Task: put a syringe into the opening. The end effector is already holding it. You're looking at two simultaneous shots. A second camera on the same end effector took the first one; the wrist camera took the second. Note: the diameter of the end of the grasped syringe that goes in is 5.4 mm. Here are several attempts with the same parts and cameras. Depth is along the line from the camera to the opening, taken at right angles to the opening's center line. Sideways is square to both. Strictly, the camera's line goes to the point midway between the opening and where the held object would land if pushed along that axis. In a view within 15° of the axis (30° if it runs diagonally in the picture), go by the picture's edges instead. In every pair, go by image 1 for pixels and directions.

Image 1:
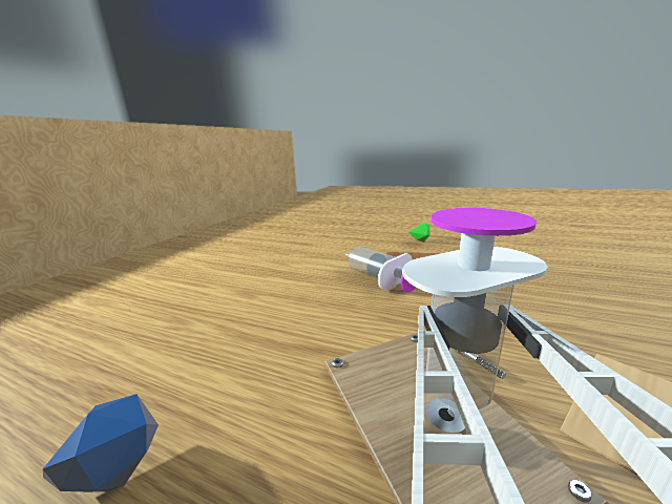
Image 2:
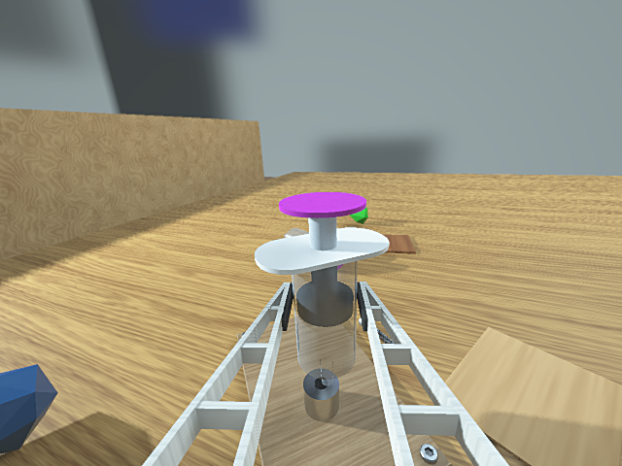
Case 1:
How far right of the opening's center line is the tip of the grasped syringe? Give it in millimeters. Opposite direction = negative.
2.5
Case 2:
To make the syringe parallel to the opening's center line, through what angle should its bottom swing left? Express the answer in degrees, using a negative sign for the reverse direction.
0
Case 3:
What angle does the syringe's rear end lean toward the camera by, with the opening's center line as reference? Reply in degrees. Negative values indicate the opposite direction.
0
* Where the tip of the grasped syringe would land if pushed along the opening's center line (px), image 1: [453, 415]
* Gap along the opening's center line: 1.5 mm

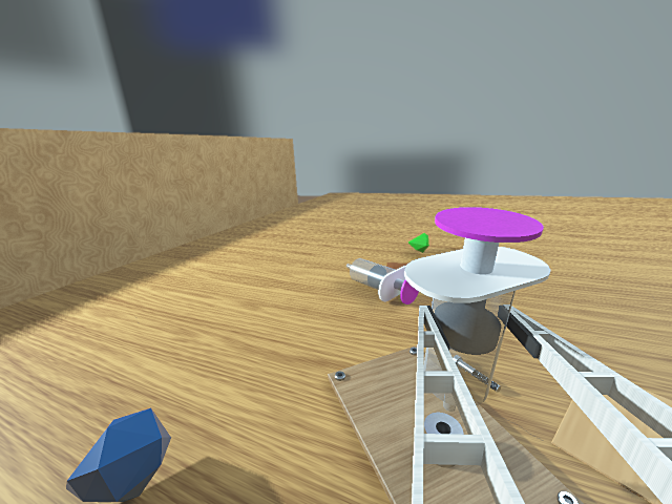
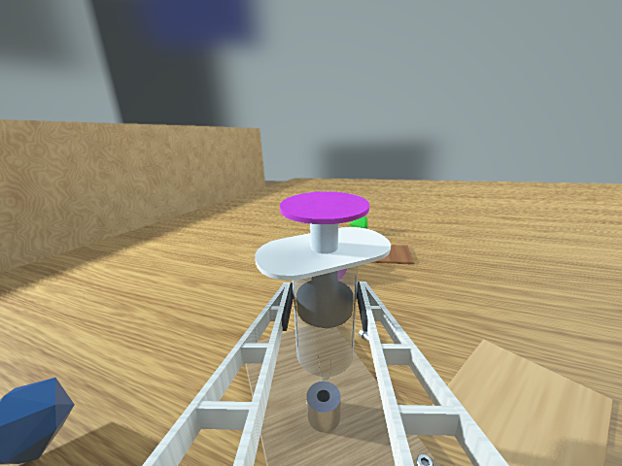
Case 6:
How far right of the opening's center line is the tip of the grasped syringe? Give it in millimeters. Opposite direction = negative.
1.2
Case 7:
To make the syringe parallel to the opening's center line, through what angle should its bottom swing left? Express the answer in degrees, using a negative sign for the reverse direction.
-3
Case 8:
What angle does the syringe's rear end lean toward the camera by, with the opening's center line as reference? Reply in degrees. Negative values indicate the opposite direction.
4
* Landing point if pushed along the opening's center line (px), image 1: [446, 430]
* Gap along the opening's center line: 12.4 mm
